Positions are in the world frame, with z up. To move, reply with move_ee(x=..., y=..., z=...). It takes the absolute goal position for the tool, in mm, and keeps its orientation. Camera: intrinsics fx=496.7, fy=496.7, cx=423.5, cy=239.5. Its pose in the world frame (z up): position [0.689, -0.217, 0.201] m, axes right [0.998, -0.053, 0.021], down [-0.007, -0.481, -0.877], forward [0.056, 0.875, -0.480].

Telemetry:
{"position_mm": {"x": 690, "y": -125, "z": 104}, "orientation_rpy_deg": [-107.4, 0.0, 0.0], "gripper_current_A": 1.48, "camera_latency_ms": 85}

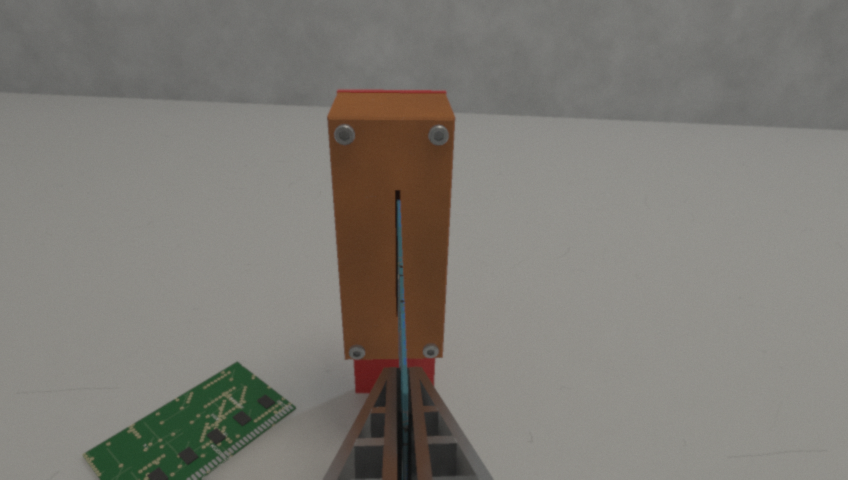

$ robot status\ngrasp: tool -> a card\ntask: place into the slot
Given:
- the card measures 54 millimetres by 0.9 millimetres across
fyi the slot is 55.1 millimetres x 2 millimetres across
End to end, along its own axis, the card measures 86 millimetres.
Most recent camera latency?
85 ms

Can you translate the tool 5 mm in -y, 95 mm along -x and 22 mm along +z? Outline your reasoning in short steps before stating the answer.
Now at {"x": 690, "y": -125, "z": 104}
Move by {"x": -95, "y": -5, "z": 22}
x: 690 - 95 = 595
y: -125 - 5 = -130
z: 104 + 22 = 126
Answer: move_ee(x=595, y=-130, z=126)
